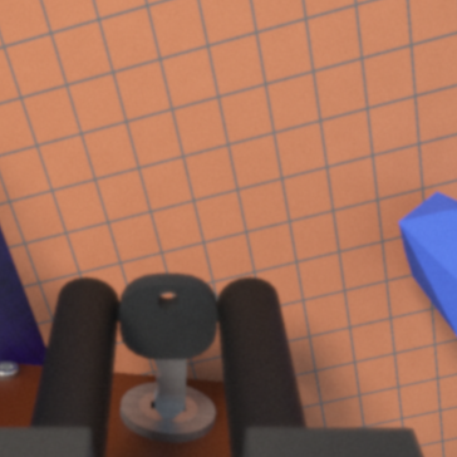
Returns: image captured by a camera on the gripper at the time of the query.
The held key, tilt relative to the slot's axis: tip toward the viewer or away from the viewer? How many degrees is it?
away, 16°
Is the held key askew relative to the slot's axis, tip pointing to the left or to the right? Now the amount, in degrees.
right, 5°
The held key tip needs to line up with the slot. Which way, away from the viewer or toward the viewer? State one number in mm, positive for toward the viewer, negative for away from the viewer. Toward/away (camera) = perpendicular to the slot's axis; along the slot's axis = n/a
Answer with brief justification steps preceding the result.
Tip at (168, 414), slot at (168, 406)
Gap along the axis ≈ 0.6 mm
Pushed straight in, it lands at (167, 416)
Its miss has a component of 10.2 px toward the viewer
Scale that way ≈ 2.4 px/mm
Offset = 10.2 / 2.4 = 4.2 mm
Final answer: -4.2
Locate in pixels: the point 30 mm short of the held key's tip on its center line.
(168, 308)
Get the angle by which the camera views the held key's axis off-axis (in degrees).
41°
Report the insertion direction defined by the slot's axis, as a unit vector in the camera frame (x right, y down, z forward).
[-0.10, 0.90, 0.43]
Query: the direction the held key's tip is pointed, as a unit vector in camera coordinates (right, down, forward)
[0.00, 0.75, 0.66]
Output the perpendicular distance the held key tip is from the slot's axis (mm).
4.2 mm
